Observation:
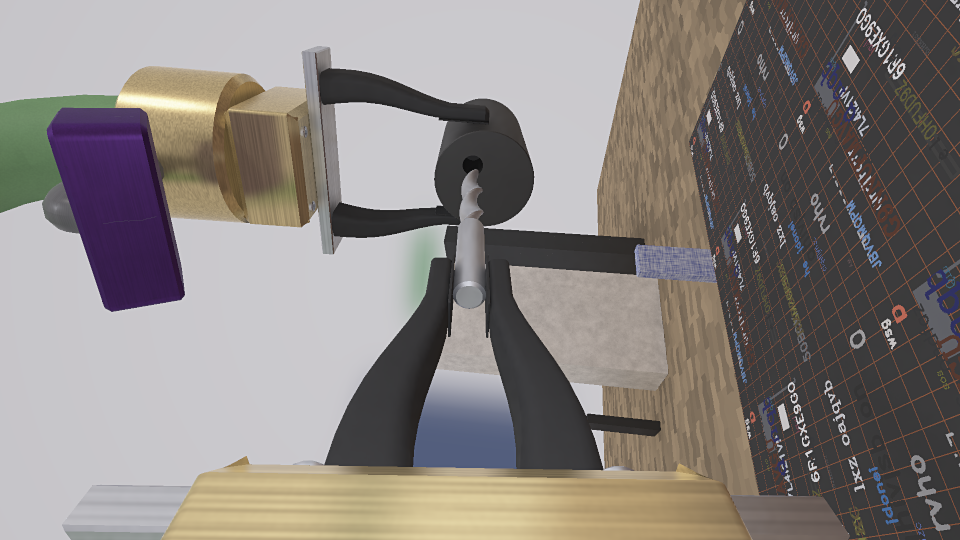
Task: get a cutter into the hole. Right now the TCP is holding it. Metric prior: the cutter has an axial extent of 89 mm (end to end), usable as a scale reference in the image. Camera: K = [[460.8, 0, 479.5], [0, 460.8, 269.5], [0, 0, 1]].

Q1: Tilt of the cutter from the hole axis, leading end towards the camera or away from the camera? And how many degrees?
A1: 0°
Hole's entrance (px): (472, 165)
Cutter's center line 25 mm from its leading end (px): (471, 201)
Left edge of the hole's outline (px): (462, 165)
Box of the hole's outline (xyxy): [462, 155, 483, 175]
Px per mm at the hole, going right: 2.2
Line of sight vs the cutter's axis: 20°
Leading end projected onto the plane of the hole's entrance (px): (472, 165)
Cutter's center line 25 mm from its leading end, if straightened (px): (471, 201)
